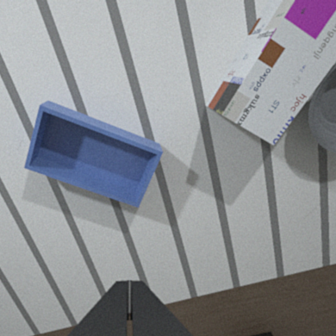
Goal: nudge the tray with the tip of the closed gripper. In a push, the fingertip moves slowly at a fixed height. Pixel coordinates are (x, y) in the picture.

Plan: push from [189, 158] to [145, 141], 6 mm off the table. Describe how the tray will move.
It slides, and turns counterclockwise by about 15° (seen from above).
